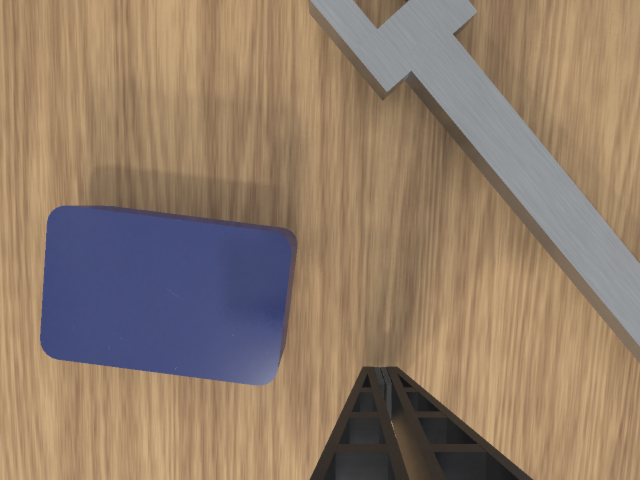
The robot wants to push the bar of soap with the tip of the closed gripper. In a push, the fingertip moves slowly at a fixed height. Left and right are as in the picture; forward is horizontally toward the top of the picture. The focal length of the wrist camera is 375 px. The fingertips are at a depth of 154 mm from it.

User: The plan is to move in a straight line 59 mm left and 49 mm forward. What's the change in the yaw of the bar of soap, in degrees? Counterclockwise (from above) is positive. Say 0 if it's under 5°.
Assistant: 16
